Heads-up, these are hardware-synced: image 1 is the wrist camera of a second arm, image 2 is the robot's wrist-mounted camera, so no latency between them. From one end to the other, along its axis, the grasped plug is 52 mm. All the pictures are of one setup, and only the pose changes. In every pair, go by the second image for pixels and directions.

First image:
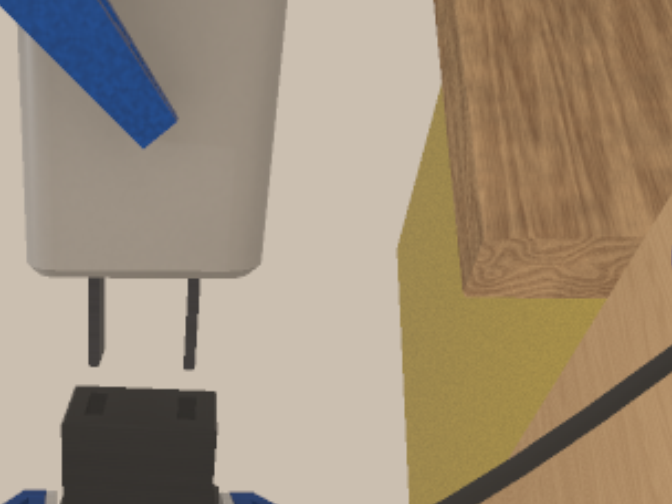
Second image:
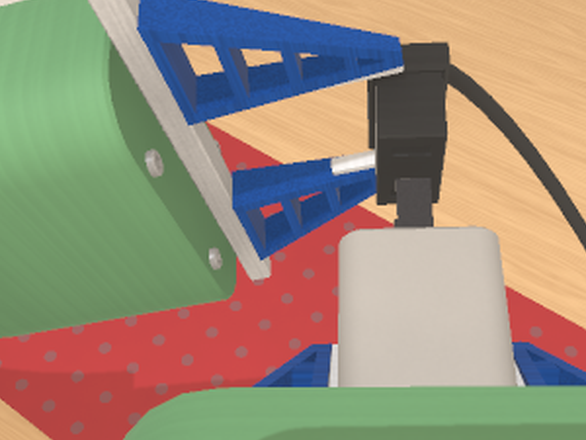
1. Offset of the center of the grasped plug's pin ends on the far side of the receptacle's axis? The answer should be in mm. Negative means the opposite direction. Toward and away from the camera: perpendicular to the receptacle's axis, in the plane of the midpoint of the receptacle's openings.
0

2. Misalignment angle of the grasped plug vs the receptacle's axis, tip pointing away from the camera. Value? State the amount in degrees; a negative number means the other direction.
0

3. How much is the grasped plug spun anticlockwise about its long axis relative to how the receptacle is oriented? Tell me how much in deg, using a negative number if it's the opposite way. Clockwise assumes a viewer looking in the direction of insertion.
0

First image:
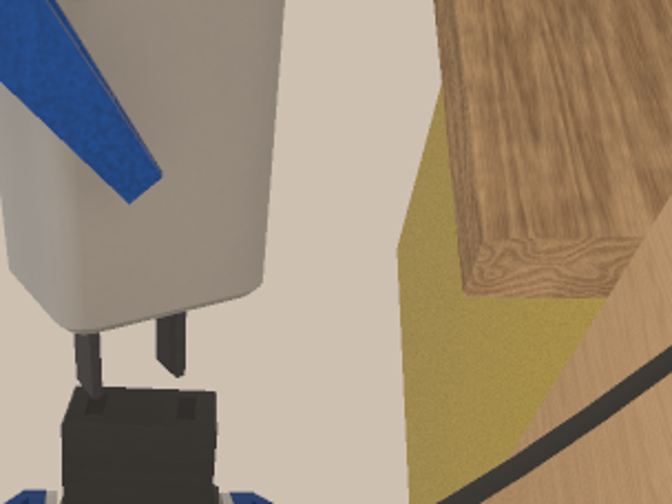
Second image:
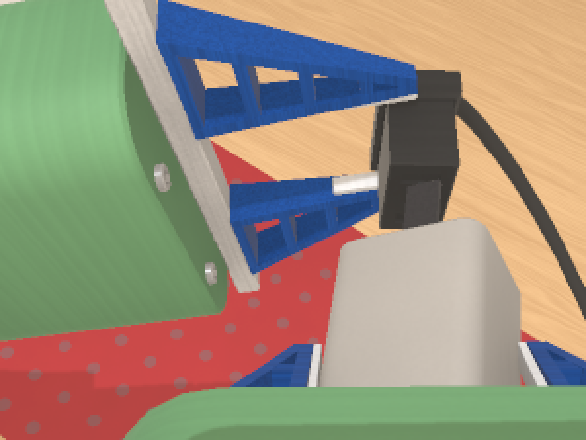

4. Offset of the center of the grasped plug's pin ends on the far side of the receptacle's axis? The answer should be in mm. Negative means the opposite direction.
-1

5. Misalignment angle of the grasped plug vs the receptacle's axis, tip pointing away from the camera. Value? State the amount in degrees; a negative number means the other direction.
3

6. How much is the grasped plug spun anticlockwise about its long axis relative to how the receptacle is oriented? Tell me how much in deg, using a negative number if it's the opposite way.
29

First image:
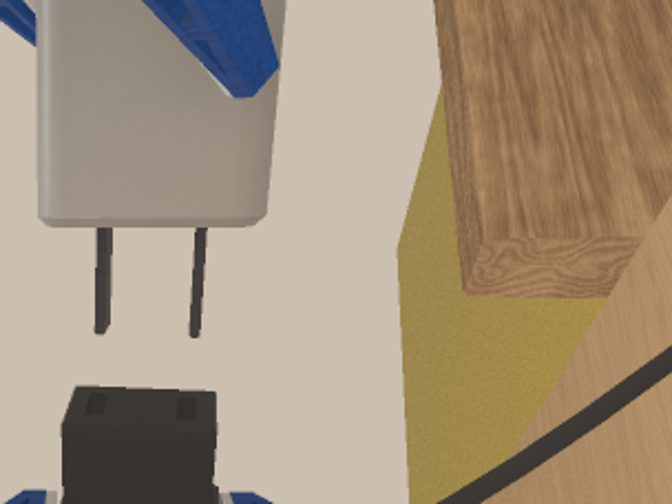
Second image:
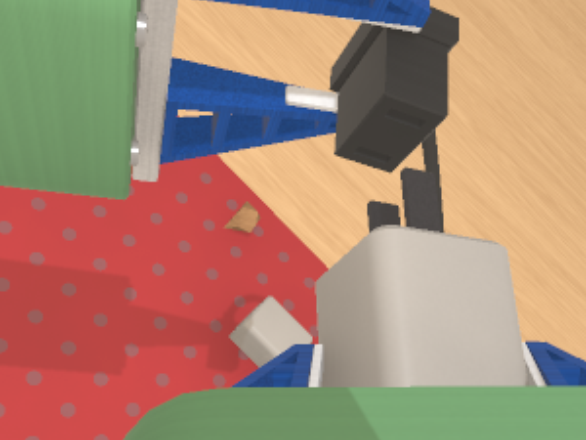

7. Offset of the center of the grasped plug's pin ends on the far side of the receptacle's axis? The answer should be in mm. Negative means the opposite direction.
2

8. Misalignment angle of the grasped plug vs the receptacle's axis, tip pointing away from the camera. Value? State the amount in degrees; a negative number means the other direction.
-4

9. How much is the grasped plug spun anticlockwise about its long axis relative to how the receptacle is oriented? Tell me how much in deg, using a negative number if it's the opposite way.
0

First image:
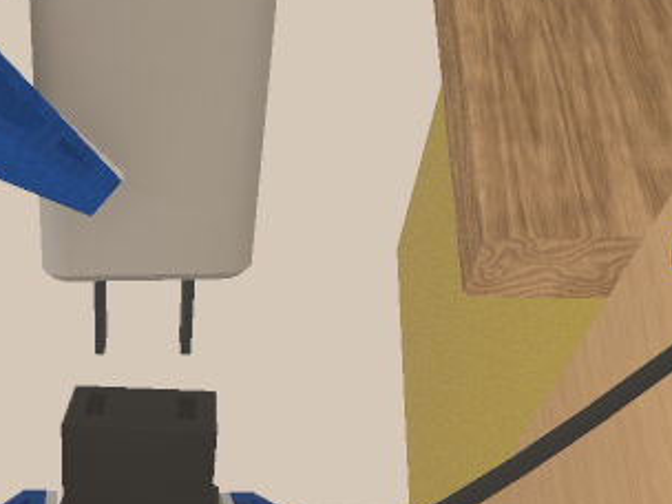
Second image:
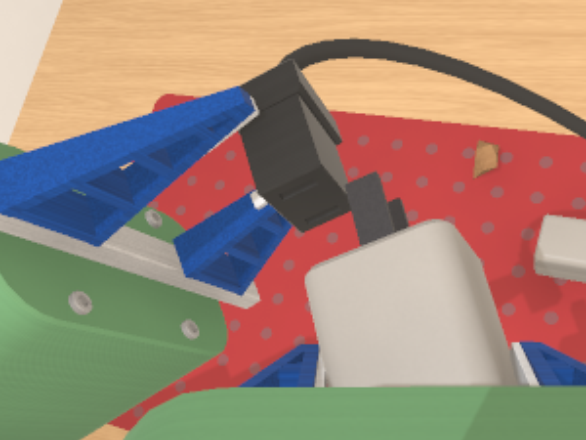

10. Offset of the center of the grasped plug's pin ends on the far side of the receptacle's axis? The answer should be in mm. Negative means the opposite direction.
-3

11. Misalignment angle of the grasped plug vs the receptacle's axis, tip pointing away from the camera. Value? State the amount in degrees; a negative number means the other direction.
-1

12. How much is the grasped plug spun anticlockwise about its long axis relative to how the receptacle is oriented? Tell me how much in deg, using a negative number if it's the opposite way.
4

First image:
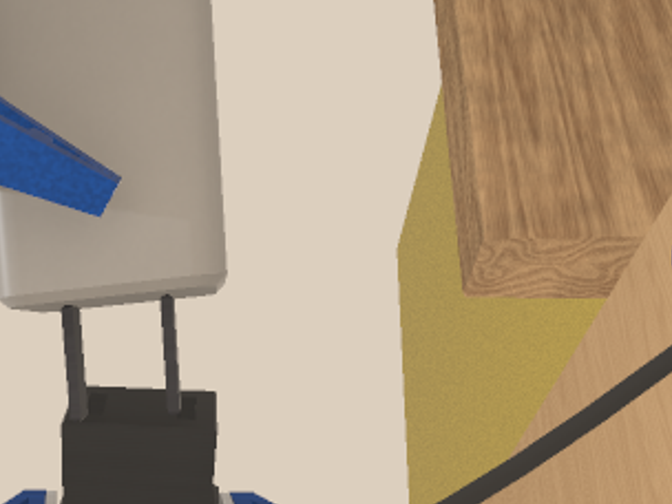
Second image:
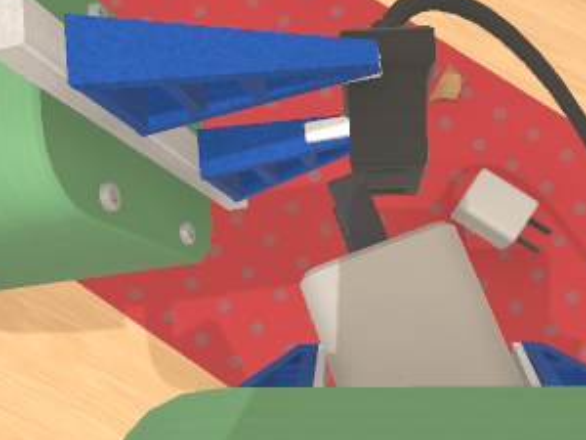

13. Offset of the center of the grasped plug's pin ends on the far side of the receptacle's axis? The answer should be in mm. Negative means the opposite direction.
-1

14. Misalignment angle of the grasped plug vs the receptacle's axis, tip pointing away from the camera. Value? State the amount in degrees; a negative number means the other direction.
7

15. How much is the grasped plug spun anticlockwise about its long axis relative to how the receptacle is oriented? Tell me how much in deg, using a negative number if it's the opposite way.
0

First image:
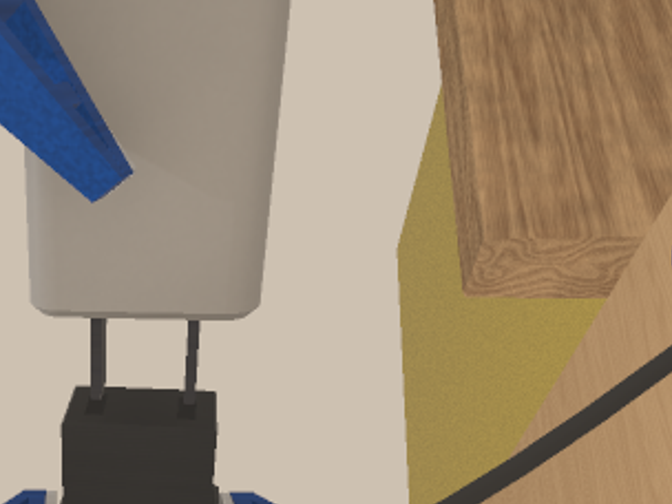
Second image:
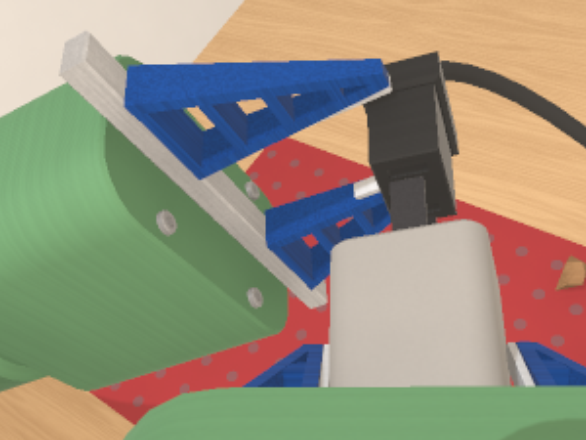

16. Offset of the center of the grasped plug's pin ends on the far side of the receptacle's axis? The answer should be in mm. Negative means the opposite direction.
0

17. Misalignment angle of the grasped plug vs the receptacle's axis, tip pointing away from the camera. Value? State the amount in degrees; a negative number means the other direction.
0

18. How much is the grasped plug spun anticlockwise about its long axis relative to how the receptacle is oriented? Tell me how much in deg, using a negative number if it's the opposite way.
0
